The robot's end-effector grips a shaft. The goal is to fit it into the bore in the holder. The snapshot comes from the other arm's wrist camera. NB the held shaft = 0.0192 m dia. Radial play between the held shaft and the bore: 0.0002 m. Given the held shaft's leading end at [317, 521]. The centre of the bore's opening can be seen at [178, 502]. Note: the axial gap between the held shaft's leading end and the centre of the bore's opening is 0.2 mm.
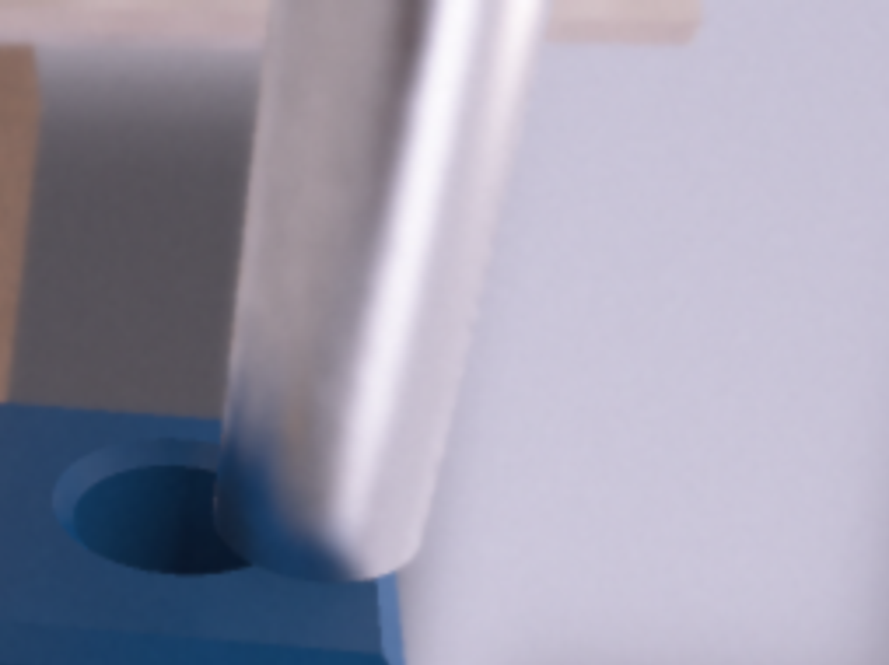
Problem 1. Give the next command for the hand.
Move the shaft 12.9 mm left and 0.9 mm away from the camera. Then push it straight in.
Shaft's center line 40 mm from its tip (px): [404, 25]
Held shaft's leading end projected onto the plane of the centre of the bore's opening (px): [316, 523]
